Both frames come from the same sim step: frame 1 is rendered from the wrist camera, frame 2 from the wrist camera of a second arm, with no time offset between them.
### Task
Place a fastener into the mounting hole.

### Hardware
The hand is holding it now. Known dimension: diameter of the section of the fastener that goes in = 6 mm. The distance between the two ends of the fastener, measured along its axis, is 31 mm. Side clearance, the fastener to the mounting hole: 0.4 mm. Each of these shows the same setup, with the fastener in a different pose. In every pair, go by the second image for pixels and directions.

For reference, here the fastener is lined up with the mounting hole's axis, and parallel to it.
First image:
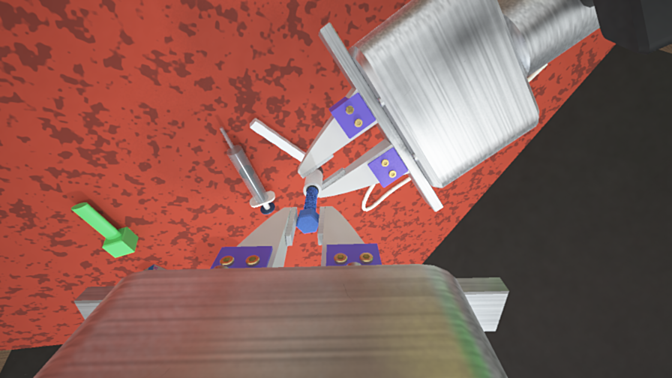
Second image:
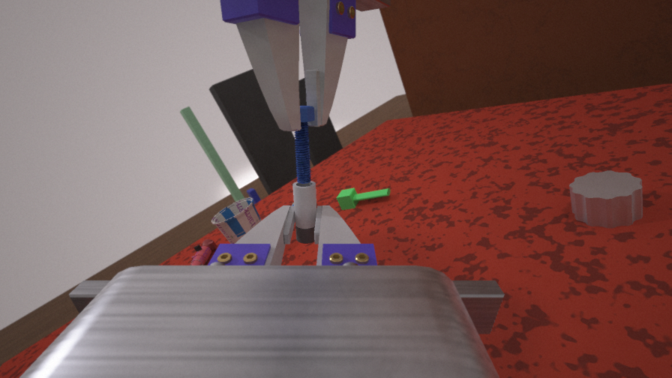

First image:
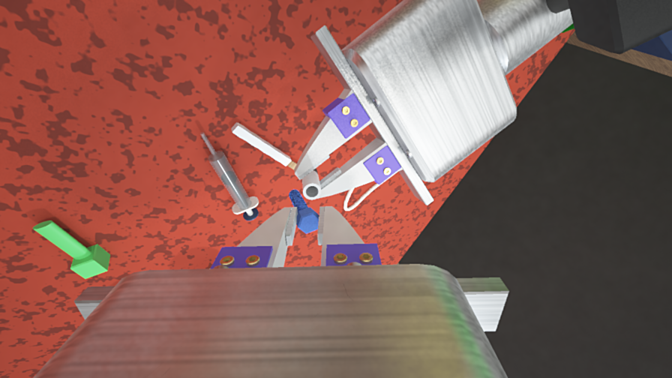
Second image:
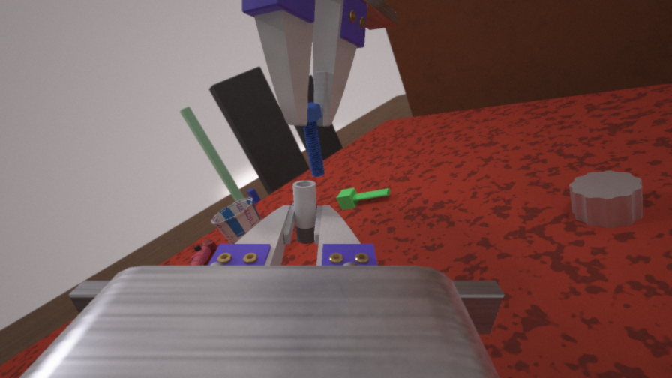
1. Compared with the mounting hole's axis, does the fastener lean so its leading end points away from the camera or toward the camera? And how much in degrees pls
10 degrees away
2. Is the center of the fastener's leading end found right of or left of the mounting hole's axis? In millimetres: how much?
6.3 mm right
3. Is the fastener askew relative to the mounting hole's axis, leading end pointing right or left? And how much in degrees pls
7 degrees right
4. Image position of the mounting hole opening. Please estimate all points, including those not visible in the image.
(304, 184)
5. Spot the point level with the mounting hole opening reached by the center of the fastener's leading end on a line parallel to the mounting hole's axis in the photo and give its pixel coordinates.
(318, 178)
